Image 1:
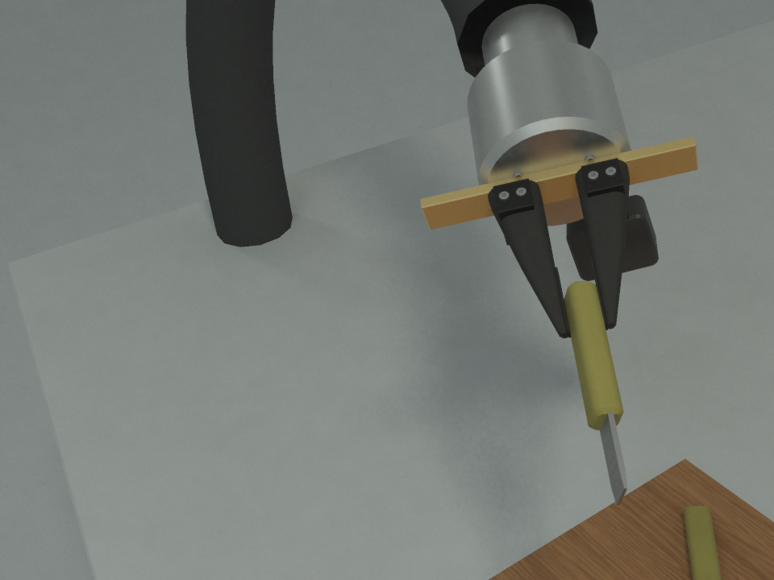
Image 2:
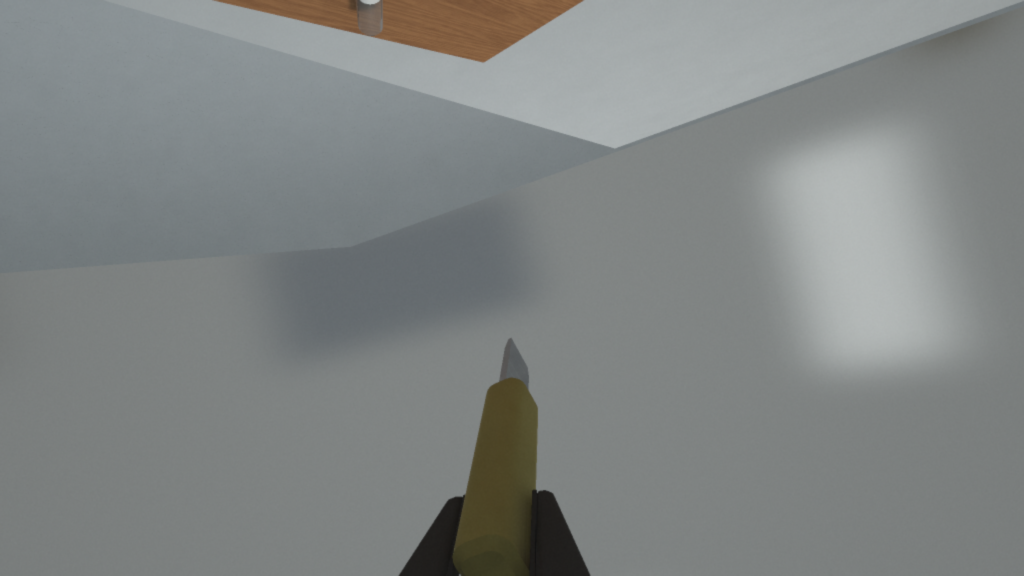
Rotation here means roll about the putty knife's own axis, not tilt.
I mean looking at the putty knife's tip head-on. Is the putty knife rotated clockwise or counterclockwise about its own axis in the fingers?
Clockwise
